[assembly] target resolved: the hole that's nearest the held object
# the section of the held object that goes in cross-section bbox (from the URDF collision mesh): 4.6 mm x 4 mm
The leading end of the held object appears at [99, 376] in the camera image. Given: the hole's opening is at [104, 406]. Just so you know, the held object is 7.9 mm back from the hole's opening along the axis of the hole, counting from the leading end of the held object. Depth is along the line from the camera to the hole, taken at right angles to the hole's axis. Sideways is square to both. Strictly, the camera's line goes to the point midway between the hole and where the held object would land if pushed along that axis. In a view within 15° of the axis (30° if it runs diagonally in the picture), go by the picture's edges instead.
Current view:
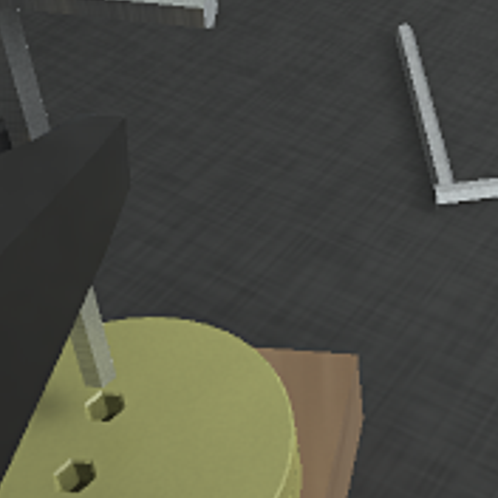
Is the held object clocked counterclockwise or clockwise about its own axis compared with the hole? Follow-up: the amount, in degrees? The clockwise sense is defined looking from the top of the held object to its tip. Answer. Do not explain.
0°
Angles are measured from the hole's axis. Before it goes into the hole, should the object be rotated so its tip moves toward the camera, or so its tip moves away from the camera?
It should be rotated so its tip moves toward the camera.
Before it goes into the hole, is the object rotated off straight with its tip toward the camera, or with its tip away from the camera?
It's rotated with its tip away from the camera.
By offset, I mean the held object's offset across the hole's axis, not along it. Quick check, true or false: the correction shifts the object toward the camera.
False
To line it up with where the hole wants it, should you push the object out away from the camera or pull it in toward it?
Push out
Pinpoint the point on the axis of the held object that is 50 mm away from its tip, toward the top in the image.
[13, 75]
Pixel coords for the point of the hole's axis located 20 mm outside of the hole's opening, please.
[70, 310]
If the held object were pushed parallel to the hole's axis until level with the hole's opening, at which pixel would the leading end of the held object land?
[112, 412]
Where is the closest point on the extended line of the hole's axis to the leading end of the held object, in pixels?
[91, 370]
